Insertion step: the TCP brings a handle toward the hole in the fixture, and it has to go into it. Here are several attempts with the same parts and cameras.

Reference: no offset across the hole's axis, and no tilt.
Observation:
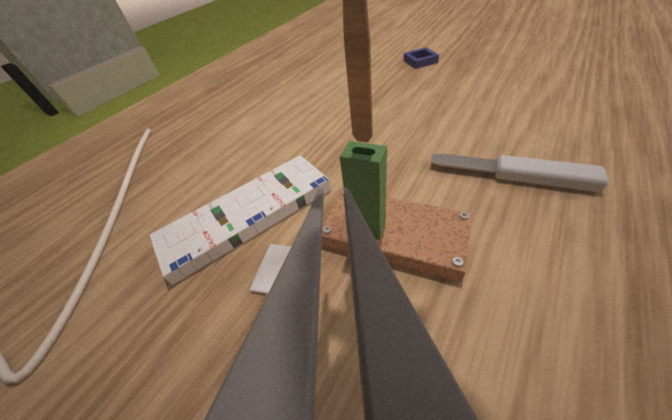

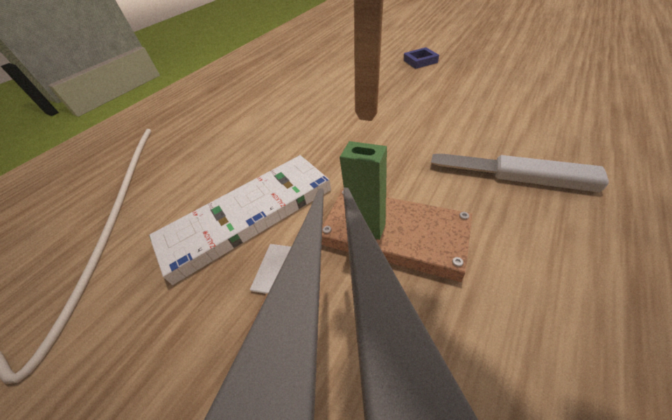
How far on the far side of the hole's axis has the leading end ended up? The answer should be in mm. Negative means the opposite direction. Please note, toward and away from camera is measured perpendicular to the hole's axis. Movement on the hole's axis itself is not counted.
-1.7
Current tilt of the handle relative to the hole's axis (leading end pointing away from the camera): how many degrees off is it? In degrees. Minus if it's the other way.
-2
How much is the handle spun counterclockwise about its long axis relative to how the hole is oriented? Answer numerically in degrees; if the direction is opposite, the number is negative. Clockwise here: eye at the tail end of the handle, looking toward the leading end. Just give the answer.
1

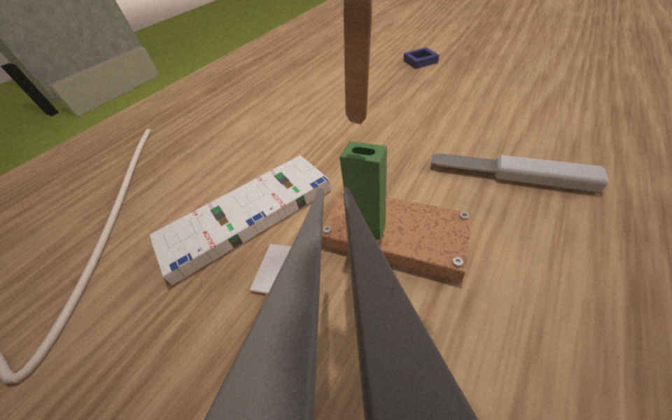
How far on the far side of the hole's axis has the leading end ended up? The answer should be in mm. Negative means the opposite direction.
1.5
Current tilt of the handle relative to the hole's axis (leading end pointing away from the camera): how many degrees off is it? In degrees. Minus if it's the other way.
6
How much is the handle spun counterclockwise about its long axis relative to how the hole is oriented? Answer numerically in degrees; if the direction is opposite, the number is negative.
-5

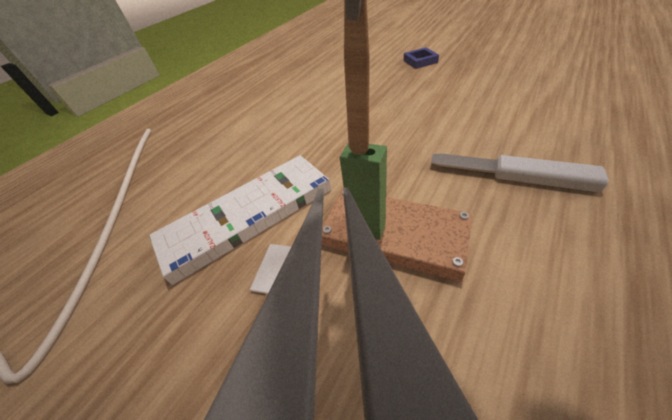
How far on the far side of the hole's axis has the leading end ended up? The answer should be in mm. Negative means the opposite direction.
-2.0
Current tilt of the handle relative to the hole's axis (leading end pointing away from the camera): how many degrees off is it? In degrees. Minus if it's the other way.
-2
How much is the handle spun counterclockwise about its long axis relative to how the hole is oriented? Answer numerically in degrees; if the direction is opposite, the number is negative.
3

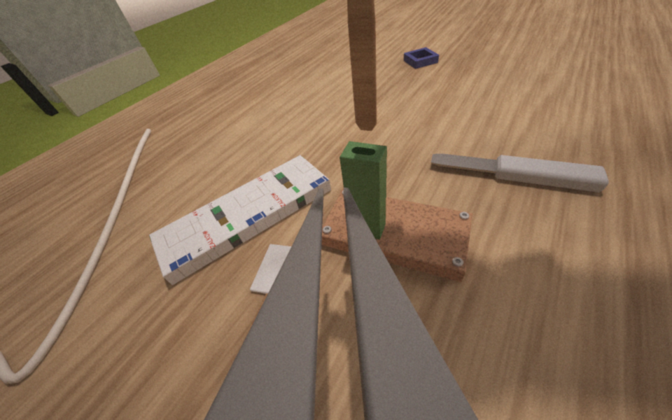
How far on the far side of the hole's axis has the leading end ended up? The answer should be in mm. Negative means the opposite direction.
0.8
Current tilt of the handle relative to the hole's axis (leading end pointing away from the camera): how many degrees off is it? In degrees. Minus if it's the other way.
0
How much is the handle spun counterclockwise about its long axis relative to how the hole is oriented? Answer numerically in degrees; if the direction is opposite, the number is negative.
1

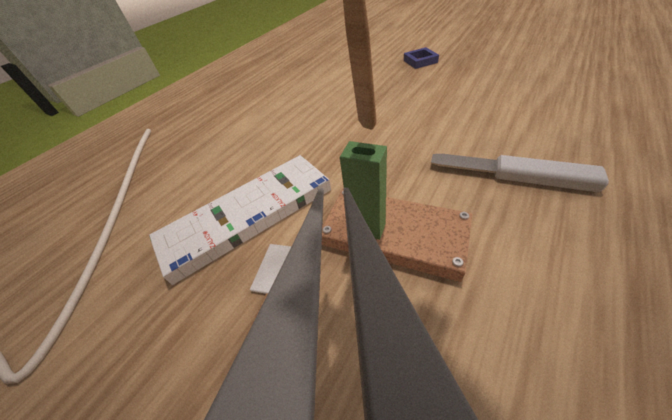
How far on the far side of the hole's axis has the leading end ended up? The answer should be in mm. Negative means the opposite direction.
8.8
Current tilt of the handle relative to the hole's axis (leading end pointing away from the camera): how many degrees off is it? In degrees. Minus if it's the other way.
4
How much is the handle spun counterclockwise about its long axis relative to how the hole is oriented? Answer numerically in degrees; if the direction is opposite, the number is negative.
-18

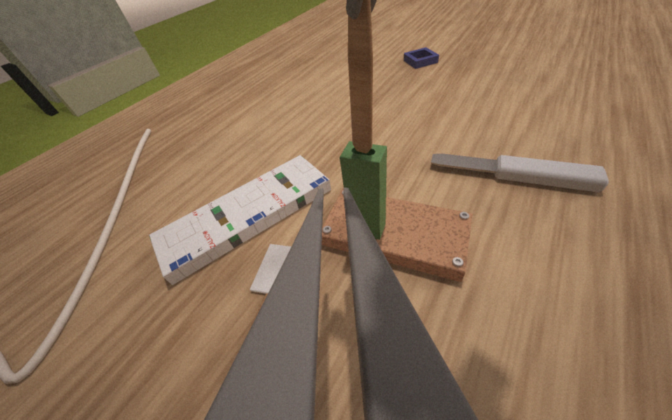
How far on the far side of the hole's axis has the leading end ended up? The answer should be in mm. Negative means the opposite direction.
-2.0
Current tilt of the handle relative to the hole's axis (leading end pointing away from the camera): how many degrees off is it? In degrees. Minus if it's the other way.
1
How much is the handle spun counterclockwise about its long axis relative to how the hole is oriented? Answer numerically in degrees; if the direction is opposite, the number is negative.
-7

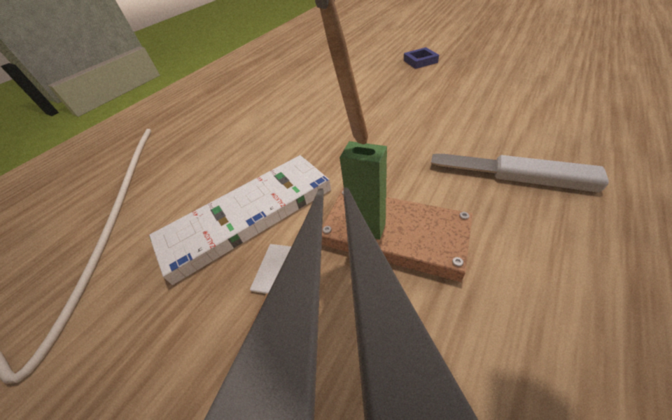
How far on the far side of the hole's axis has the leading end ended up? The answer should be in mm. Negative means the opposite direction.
0.8
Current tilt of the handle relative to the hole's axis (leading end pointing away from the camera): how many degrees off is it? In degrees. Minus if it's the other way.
-13
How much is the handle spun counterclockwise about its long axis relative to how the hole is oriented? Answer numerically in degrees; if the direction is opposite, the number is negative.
-32
